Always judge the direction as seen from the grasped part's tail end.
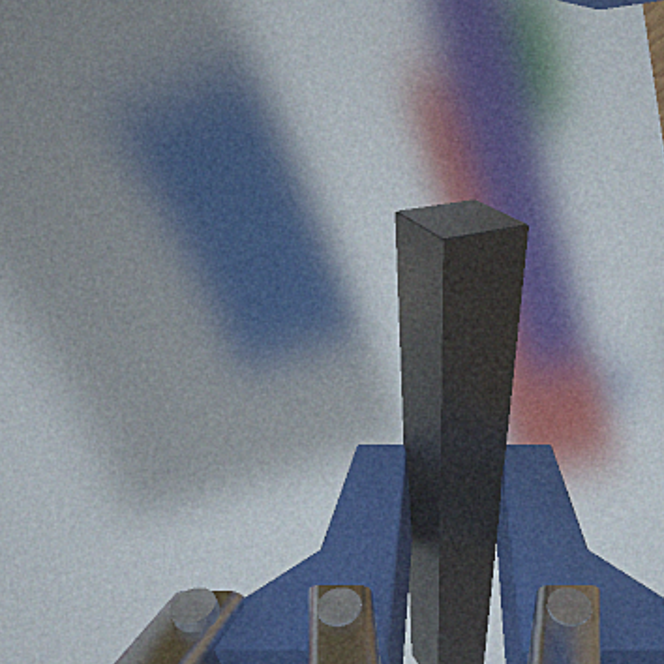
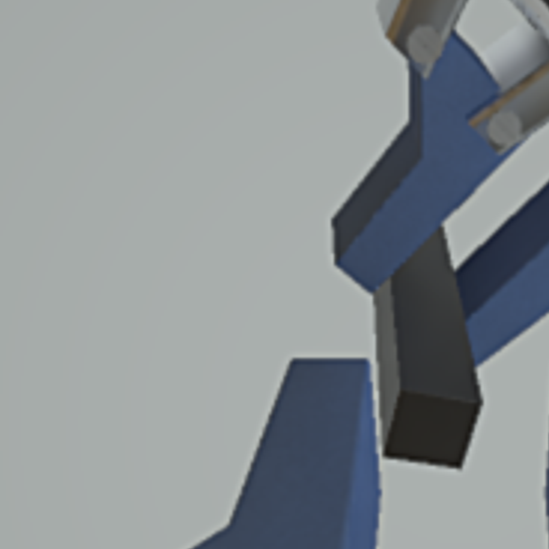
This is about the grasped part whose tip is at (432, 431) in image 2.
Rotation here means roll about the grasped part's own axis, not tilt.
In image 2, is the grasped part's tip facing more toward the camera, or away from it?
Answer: toward
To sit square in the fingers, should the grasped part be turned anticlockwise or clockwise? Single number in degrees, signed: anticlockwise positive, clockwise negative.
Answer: 31
